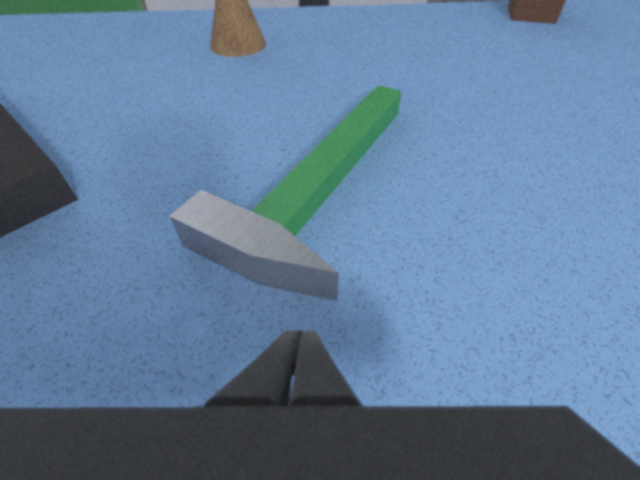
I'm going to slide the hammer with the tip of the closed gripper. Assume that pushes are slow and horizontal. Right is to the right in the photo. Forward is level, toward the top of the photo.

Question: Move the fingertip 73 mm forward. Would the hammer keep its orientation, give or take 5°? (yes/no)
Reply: no
